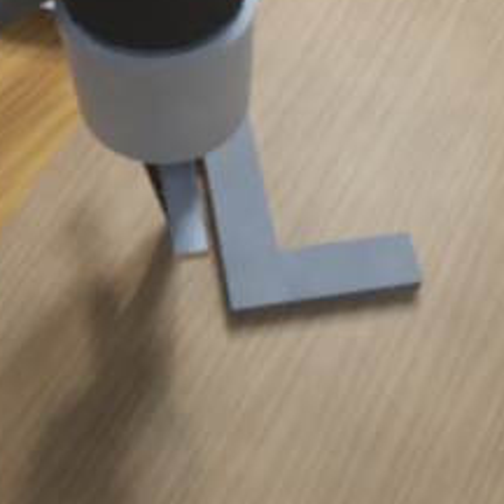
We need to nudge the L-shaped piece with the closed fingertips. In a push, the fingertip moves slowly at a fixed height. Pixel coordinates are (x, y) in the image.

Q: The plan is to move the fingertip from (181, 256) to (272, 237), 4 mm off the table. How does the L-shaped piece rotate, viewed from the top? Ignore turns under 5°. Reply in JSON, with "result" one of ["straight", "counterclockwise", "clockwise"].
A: {"result": "straight"}
